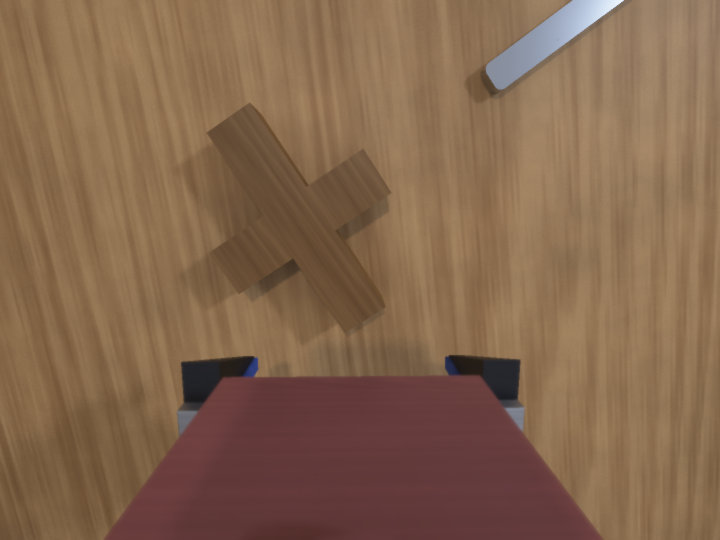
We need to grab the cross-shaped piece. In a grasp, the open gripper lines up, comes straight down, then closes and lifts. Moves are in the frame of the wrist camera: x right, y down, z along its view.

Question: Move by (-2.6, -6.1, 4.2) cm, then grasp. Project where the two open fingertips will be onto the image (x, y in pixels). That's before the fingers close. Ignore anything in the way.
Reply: (228, 226) and (378, 226)

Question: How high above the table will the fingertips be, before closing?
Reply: 2.8 cm

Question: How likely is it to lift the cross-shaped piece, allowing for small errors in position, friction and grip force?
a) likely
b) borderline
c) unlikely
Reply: b

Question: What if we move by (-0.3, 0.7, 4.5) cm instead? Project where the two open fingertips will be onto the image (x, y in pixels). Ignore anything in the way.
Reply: (273, 356) and (420, 355)

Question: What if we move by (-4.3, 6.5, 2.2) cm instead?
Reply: (177, 492) and (343, 490)

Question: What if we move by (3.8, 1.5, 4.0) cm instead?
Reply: (353, 375) and (503, 373)

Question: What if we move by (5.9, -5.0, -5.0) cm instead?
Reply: (420, 231) and (682, 231)

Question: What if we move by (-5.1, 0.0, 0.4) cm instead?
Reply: (140, 360) and (322, 359)

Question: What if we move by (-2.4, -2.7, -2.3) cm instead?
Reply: (174, 302) and (390, 302)

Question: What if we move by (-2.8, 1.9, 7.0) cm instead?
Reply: (240, 368) and (372, 367)

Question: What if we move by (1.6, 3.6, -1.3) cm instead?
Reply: (292, 465) and (494, 462)
